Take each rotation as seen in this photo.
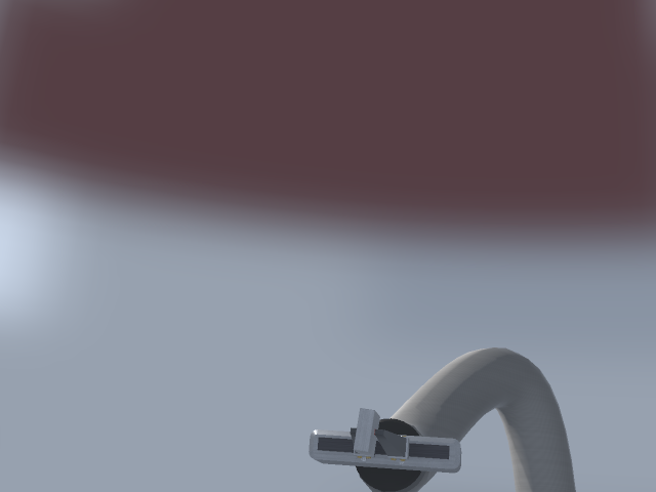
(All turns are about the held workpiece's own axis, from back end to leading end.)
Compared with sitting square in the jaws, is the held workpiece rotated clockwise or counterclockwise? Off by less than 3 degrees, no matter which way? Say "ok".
Clockwise
